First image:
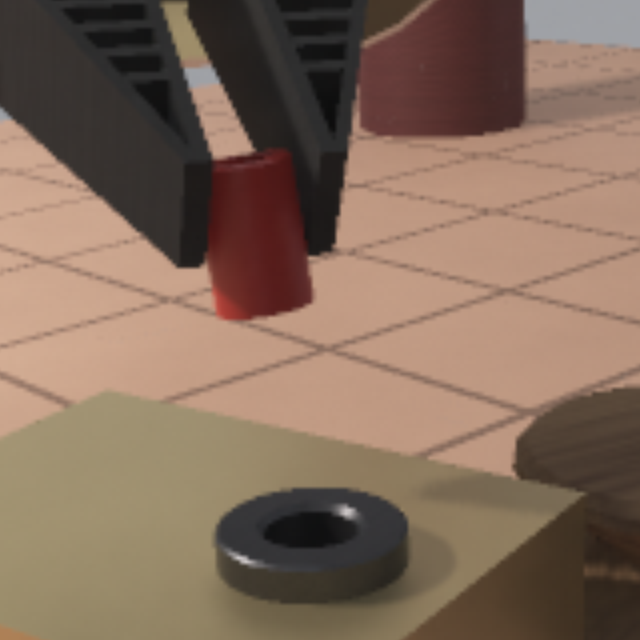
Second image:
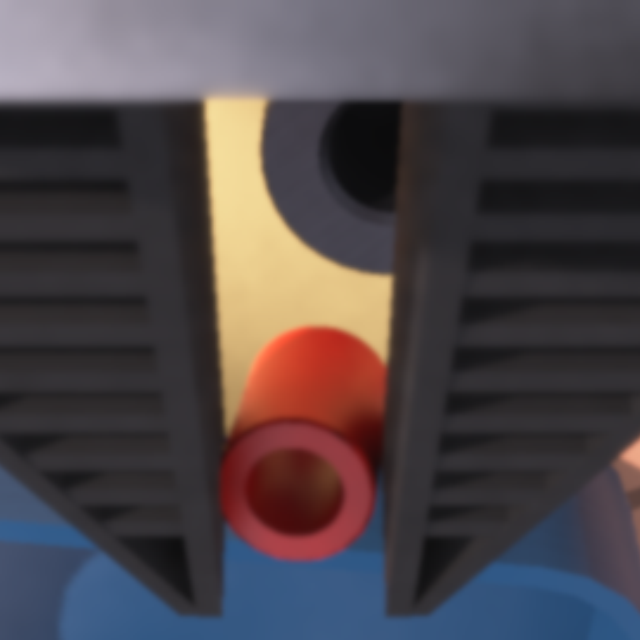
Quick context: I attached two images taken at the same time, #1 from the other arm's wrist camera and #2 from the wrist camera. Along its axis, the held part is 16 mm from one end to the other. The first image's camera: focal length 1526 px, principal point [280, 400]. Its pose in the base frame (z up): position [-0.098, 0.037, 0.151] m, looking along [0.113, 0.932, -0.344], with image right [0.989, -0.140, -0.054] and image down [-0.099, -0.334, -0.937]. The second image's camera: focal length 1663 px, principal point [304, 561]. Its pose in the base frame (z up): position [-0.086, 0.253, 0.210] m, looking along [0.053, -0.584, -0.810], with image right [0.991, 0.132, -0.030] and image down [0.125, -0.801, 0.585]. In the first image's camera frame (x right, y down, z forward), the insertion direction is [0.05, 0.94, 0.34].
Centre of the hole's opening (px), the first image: [311, 524]
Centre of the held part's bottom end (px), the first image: [265, 306]
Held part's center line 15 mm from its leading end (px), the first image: [241, 167]
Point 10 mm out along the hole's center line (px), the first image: [306, 446]
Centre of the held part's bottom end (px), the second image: [320, 393]
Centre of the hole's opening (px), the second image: [393, 155]
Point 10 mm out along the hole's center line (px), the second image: [395, 204]
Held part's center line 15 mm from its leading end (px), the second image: [295, 487]
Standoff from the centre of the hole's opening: 29.3 mm
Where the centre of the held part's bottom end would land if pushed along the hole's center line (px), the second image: [327, 224]
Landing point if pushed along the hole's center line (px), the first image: [280, 554]
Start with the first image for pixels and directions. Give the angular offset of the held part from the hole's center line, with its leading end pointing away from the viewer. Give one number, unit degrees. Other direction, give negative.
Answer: -4
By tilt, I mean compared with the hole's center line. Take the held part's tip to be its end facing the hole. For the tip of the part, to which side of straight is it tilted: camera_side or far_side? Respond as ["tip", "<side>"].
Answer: ["tip", "camera_side"]
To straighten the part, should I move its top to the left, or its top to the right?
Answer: Top to the right
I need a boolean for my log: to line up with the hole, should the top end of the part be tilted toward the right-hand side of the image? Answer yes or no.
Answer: yes
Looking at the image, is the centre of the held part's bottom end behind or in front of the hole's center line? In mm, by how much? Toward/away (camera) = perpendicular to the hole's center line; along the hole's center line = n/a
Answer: In front, 7.6 mm
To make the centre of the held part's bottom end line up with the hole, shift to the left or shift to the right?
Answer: Right
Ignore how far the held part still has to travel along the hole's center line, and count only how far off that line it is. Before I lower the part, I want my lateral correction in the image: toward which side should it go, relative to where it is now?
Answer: The right.
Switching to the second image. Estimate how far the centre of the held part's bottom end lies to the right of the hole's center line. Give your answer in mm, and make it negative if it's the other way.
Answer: -5.6
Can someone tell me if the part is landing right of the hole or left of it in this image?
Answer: It's landing left of it.
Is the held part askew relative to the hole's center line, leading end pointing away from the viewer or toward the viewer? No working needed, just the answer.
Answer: Away
